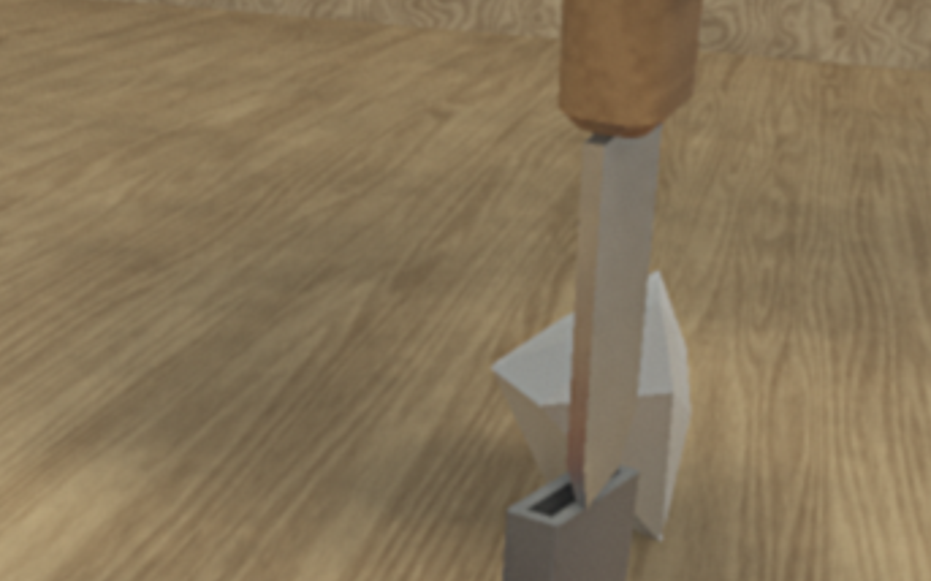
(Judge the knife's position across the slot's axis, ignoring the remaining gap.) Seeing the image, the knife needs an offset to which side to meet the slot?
The left
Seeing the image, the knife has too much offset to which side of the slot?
The right
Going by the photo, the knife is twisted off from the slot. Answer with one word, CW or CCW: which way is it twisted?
CCW
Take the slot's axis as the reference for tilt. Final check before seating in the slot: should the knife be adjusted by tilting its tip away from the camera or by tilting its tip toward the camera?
It should be adjusted by tilting its tip 10° toward the camera.
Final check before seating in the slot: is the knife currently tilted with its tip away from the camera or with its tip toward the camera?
It is tilted with its tip 10° away from the camera.
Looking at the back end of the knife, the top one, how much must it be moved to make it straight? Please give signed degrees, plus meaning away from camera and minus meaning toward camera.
+10°
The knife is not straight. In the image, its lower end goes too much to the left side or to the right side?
right
